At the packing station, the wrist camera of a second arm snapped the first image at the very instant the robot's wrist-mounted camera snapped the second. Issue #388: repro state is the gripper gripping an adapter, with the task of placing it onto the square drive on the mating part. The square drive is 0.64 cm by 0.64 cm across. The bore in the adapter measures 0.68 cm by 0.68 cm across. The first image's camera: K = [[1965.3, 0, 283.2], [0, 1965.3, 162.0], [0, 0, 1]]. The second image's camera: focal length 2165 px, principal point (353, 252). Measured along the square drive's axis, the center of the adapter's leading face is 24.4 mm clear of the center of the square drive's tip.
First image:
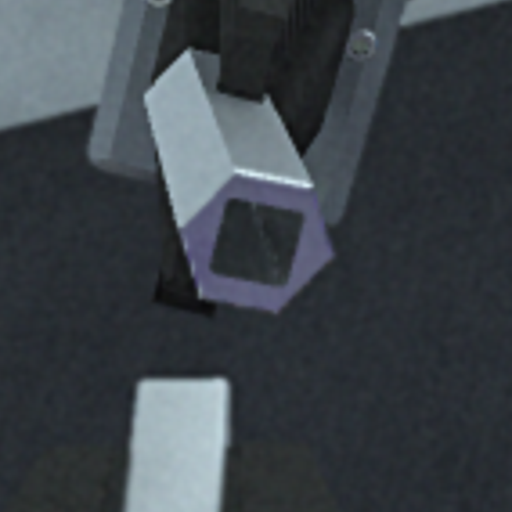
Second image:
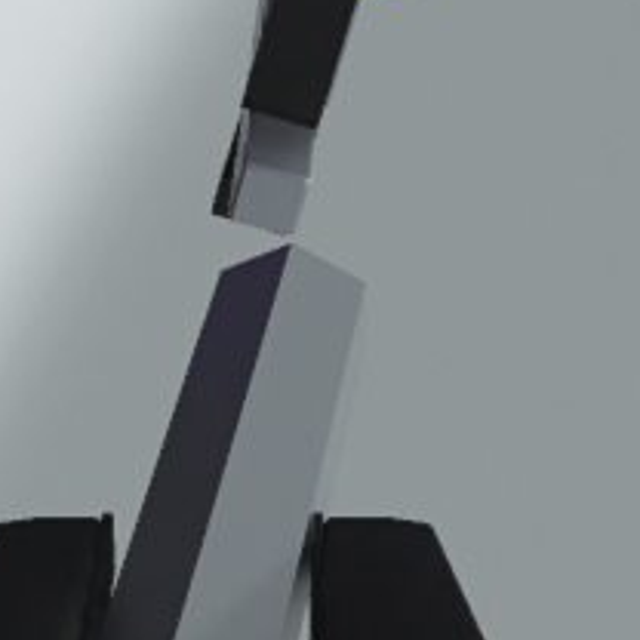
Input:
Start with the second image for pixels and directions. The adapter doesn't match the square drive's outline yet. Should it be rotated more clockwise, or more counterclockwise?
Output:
It should be rotated more clockwise.

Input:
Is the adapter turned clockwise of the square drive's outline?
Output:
No.

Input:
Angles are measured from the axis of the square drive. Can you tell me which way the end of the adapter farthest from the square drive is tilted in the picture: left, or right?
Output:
Left

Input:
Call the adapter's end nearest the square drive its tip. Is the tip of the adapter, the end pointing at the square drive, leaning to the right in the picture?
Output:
Yes
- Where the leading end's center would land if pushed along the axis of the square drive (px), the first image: (255, 387)
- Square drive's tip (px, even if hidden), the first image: (184, 416)
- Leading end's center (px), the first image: (256, 243)
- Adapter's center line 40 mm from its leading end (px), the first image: (209, 116)

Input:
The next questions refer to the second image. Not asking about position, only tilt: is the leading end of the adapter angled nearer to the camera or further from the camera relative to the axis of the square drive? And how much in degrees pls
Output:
Nearer, 6°
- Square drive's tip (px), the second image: (268, 201)
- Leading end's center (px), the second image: (294, 307)
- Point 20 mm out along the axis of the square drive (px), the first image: (194, 292)
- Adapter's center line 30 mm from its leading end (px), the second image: (219, 575)
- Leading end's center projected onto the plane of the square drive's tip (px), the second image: (307, 160)

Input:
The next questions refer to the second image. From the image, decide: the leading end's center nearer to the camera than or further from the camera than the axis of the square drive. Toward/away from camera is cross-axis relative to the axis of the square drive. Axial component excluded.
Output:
Nearer

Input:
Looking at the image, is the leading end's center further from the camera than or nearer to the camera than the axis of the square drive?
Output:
Nearer
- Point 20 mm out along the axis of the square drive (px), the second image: (255, 322)
